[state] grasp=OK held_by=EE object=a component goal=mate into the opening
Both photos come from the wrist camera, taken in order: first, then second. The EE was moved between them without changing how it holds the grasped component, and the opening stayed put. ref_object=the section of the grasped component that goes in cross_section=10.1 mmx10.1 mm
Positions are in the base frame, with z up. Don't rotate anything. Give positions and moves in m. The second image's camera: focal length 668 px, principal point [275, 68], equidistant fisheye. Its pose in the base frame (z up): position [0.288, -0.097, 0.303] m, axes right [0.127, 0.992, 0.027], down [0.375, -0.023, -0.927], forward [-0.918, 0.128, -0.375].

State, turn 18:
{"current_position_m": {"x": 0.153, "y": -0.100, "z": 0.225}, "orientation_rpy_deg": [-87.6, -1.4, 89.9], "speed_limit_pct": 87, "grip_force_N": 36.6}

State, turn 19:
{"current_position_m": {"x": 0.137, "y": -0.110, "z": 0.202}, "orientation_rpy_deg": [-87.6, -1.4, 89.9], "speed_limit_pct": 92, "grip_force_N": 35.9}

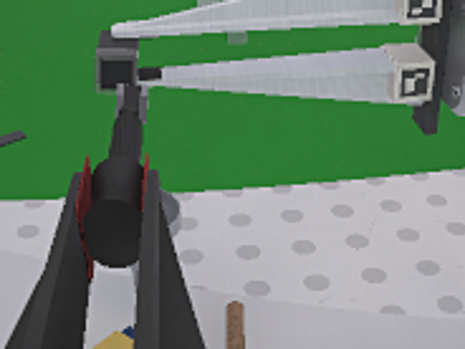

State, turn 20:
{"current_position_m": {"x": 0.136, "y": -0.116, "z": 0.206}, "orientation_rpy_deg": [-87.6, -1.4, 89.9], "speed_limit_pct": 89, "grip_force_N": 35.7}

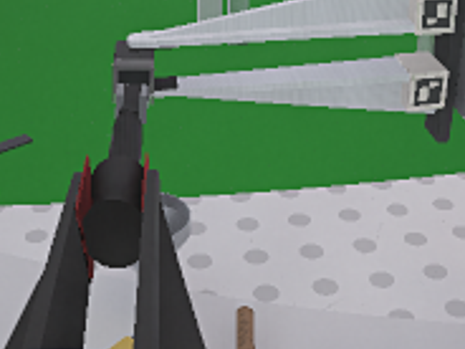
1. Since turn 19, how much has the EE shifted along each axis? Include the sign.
{"x": -0.001, "y": -0.006, "z": 0.004}

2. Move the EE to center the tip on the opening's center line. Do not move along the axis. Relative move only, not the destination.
{"x": 0.000, "y": 0.000, "z": -0.001}

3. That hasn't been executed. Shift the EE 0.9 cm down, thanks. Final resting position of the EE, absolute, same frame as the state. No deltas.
{"x": 0.136, "y": -0.116, "z": 0.197}
